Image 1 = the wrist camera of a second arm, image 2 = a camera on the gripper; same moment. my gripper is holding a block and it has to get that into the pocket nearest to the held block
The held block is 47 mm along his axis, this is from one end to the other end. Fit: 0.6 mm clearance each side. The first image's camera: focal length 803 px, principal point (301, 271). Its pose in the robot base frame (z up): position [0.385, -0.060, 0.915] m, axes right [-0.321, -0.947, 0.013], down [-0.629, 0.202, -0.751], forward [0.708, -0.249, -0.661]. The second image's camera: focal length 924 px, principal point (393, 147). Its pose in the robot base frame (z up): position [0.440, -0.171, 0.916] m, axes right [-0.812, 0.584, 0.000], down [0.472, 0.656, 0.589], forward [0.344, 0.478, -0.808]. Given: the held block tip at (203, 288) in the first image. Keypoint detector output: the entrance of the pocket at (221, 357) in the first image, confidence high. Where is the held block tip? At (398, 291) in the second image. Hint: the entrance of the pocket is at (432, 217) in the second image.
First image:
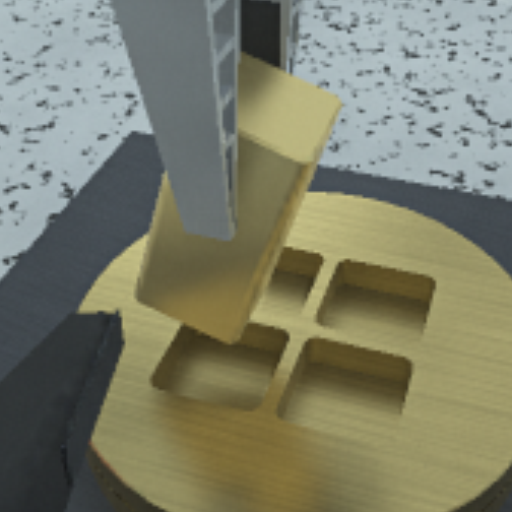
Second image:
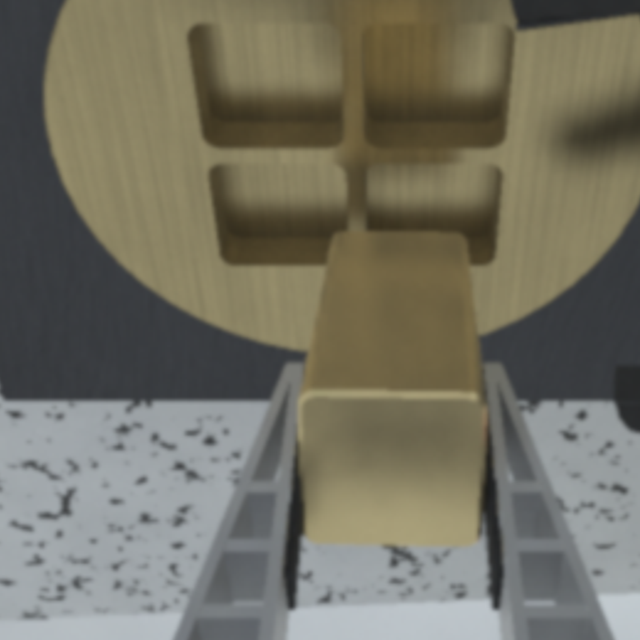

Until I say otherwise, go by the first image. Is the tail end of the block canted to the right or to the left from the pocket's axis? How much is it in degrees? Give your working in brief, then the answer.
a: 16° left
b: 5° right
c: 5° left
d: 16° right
Tip at (203, 288)
30 mm back along its center line: (241, 177)
If it were straight, that would be at (192, 164)
The difference has a component of 47.4 px to the right
At about 5.66 px/mm, that's 47.4 / 5.66 = 8.4 mm
Its tail end leans asin(8.4 / 30) = 16° that way, so its tip points to the left
So: d
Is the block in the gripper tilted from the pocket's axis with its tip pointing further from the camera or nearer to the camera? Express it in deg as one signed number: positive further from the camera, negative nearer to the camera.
6
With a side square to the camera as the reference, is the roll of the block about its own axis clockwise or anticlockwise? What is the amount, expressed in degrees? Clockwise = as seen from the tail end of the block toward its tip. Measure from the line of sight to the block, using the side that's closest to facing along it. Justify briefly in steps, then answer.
Across its tip, its midline runs from (156, 266) to (251, 310)
Square to the camera, that would run from (153, 271) to (253, 304)
So it's rolled about 9° clockwise
So: Clockwise, 9°
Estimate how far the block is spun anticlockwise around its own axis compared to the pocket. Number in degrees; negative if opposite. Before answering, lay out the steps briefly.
Across its tip, its midline runs from (156, 266) to (251, 310)
Matched to the pocket, that would run from (156, 266) to (251, 310)
So it's rolled about 0°
So: 0
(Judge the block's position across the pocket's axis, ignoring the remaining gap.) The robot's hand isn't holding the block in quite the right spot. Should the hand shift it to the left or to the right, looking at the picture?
It should shift it to the right.
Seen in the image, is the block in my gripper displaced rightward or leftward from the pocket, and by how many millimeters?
Leftward, 2.4 mm
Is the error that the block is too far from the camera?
Yes
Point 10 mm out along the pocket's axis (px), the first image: (219, 323)
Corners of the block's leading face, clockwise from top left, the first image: (177, 236), (268, 278), (232, 345), (133, 299)
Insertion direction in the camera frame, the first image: [-0.01, 0.75, 0.66]
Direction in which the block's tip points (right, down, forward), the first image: [-0.30, 0.67, 0.68]
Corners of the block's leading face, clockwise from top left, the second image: (334, 232), (463, 234), (460, 347), (336, 345)
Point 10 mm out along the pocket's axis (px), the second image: (434, 256)
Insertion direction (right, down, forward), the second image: [0.00, -0.59, 0.81]
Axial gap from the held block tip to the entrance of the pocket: 12.6 mm
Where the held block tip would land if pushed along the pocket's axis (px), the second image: (398, 240)
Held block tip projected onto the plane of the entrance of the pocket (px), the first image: (207, 332)
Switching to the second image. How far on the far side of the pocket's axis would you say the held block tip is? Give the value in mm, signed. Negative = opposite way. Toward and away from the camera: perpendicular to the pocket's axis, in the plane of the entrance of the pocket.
5.3
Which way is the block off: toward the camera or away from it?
Away from the camera, 5.3 mm.
